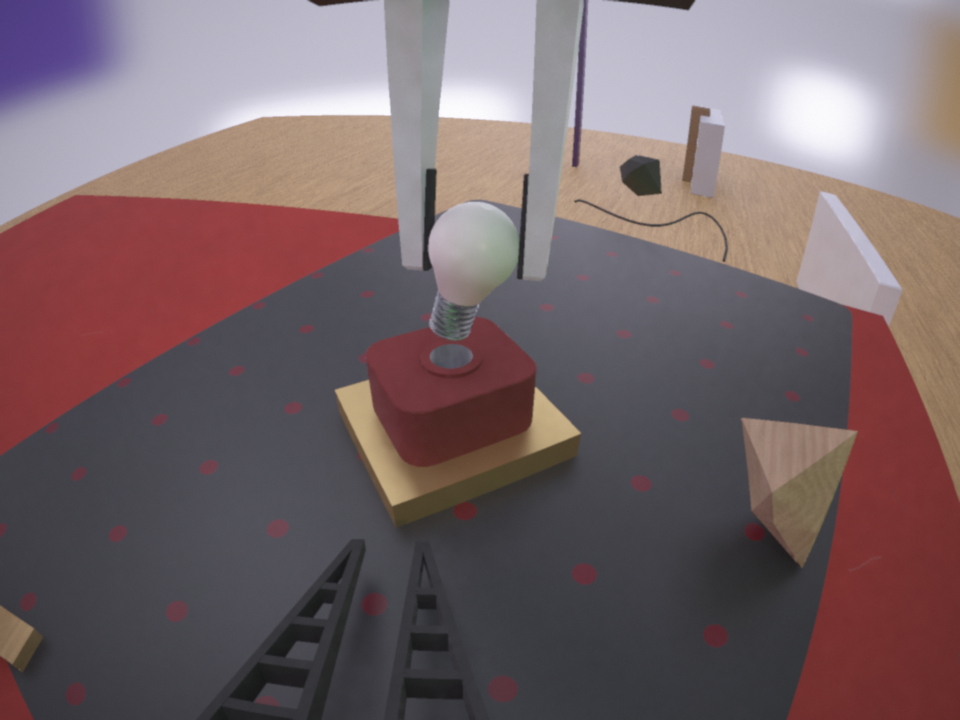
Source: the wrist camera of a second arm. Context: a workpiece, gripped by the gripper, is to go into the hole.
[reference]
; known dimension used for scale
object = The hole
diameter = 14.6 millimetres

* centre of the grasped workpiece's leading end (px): (449, 328)
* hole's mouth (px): (451, 355)
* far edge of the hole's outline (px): (450, 344)
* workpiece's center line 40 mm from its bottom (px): (483, 218)
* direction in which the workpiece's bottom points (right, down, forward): [-0.27, 0.76, 0.59]
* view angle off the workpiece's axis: 56.0°
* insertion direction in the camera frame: [0.00, 0.82, 0.58]
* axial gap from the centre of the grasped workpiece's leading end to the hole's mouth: 12 mm
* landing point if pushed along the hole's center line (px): (450, 358)
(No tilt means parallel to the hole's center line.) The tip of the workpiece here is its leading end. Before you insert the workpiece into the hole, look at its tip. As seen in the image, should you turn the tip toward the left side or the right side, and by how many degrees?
The right side, 15.5 degrees
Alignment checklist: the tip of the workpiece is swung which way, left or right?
left
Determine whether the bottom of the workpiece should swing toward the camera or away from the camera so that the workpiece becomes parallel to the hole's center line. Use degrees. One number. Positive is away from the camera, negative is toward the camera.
-3.6
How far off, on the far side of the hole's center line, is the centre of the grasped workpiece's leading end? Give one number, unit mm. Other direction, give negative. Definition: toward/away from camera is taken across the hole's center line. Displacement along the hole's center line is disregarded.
-2
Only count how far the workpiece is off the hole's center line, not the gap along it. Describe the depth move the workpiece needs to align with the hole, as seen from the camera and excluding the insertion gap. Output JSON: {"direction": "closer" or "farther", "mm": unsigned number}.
{"direction": "farther", "mm": 2}
